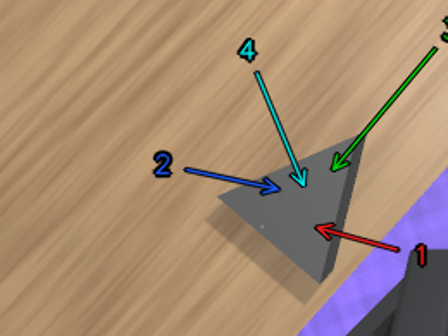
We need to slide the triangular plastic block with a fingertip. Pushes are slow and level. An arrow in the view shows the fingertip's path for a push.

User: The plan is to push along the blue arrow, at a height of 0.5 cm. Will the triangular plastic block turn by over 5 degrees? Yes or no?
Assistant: Yes
